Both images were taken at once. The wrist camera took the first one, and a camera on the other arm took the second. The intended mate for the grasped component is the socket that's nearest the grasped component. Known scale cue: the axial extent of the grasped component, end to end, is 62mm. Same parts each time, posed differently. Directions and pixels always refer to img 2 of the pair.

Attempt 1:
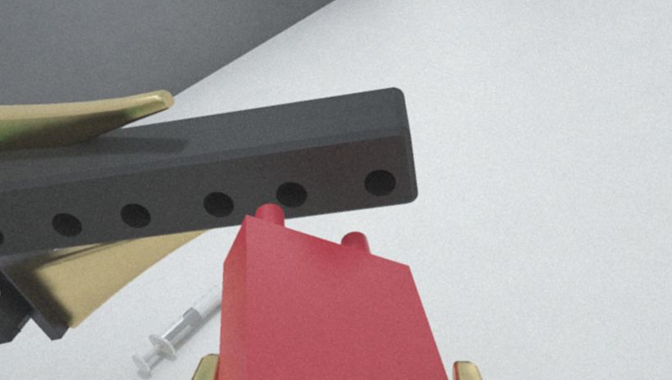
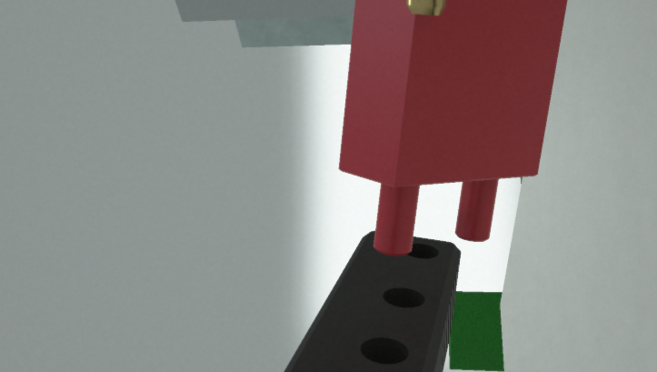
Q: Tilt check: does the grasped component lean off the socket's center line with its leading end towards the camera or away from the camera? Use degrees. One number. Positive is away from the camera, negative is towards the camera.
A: -8
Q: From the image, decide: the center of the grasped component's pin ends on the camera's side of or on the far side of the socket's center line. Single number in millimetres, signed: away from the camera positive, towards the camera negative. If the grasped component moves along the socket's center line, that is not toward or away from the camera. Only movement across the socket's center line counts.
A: -6.8

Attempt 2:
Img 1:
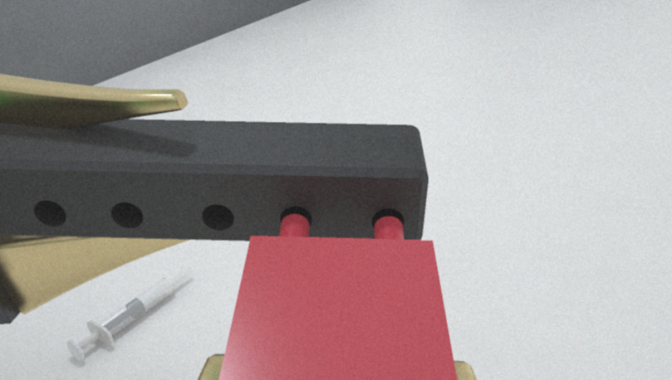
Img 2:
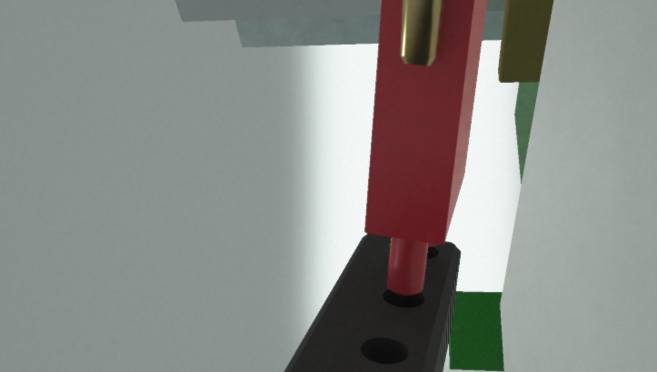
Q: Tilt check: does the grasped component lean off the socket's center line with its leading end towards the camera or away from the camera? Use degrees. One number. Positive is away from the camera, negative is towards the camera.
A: 0
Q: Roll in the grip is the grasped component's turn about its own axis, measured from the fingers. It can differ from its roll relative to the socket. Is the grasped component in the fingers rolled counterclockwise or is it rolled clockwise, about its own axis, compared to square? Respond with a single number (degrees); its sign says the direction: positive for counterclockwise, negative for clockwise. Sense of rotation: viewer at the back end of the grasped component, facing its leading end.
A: 0
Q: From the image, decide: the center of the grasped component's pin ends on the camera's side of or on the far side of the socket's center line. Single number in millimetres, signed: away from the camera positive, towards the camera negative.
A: 0.0
